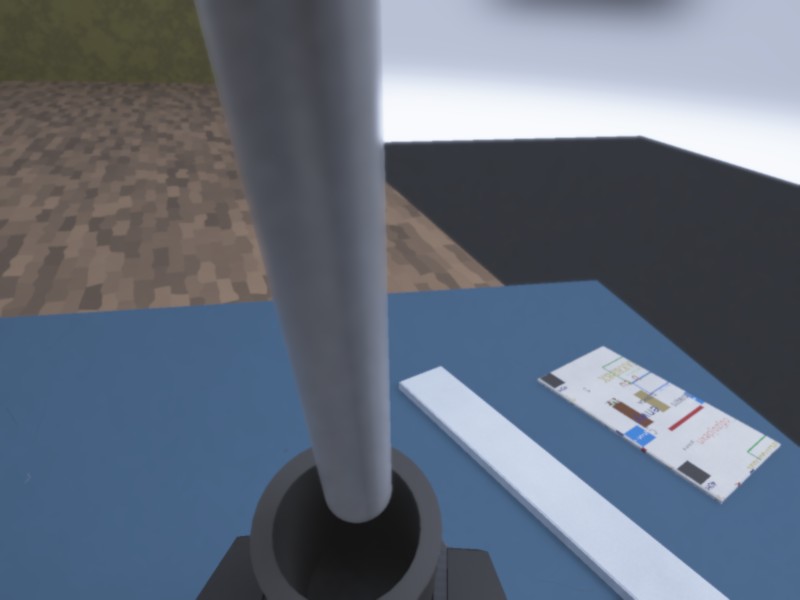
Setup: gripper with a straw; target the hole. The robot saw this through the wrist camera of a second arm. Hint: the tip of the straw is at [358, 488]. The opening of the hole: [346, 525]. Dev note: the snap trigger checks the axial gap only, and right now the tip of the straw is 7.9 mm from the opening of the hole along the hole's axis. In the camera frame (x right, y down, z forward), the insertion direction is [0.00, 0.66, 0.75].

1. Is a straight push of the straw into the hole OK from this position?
Yes. It's lined up and straight, so slide it straight in.
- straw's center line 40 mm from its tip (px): [308, 129]
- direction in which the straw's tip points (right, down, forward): [0.00, 0.66, 0.75]
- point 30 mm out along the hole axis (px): [315, 372]
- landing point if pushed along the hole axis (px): [362, 516]
